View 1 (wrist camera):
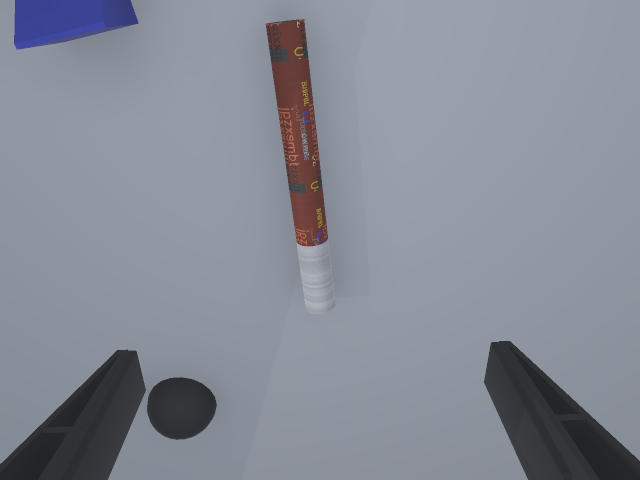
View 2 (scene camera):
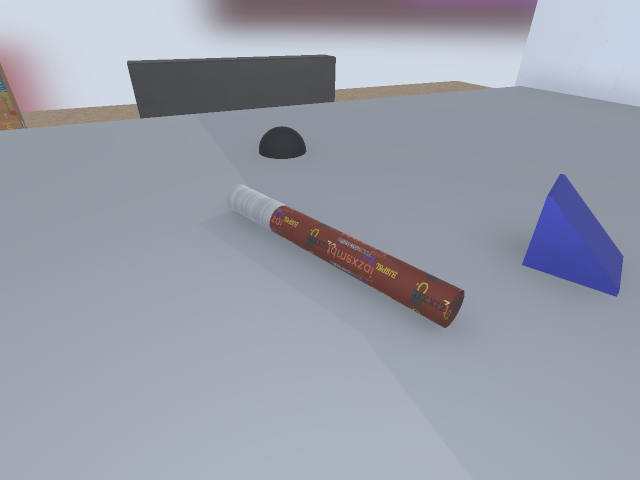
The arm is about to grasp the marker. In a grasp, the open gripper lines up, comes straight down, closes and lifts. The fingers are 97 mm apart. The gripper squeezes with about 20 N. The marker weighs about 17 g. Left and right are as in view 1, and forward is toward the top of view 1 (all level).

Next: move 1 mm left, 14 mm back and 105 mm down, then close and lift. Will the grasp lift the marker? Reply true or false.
false

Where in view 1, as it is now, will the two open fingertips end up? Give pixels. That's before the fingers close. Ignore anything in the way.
(212, 245) and (410, 240)

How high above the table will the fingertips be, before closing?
14 mm
